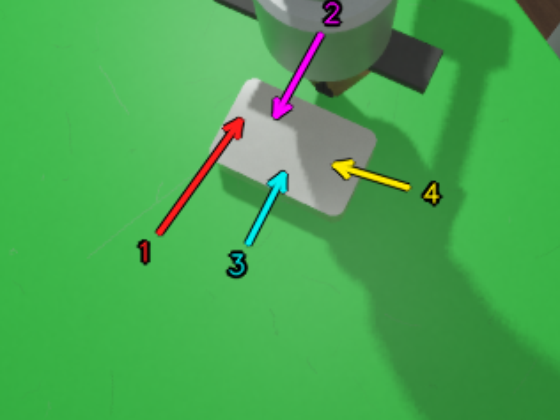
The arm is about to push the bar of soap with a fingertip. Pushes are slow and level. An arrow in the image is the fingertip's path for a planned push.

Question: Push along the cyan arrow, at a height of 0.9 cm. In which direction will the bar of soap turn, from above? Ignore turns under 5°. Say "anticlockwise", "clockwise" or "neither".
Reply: neither
